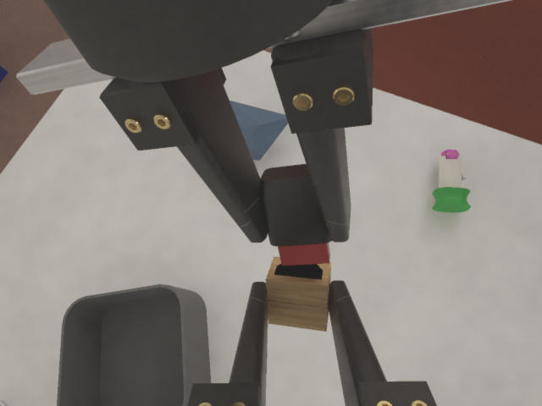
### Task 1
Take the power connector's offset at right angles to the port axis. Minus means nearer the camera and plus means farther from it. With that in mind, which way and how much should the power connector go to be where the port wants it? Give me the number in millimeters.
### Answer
+3 mm
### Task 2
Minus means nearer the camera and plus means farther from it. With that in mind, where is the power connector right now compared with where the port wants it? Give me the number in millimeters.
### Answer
-3 mm
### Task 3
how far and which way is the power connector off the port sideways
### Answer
3 mm right
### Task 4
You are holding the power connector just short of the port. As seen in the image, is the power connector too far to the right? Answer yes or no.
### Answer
Yes
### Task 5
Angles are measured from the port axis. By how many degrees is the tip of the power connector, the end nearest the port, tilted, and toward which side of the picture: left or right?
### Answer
9° to the right
